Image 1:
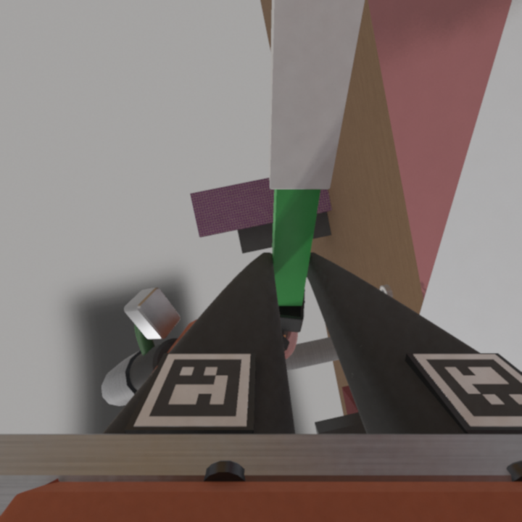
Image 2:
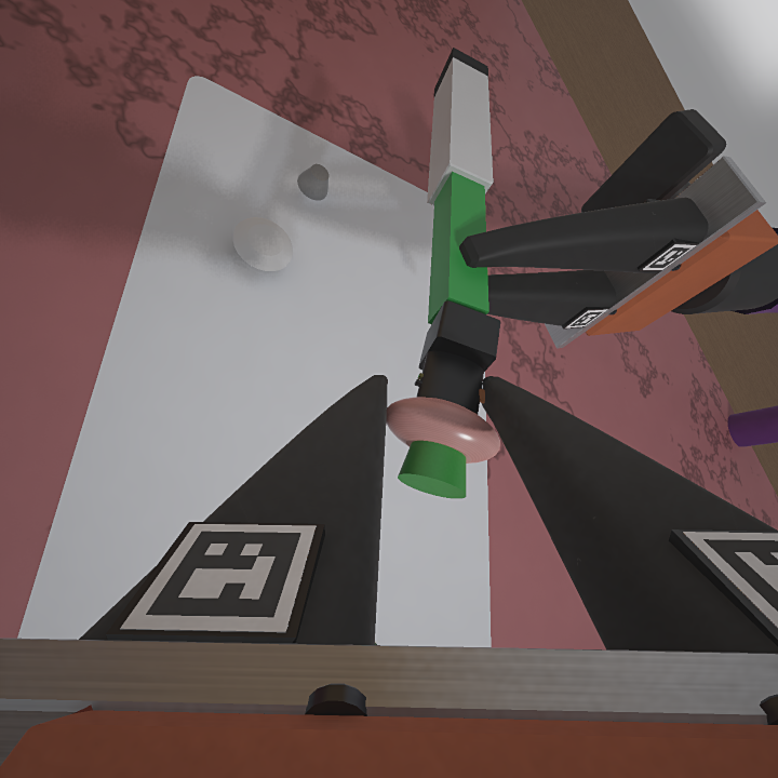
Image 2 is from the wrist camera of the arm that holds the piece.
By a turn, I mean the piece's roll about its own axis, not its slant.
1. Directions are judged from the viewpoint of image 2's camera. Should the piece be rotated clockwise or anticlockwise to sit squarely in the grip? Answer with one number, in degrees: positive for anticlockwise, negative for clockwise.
+15

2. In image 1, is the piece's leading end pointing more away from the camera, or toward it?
Toward

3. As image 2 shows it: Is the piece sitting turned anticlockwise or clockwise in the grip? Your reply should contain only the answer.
Clockwise

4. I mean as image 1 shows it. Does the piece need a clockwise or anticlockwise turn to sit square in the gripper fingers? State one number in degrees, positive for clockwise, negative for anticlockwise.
+15
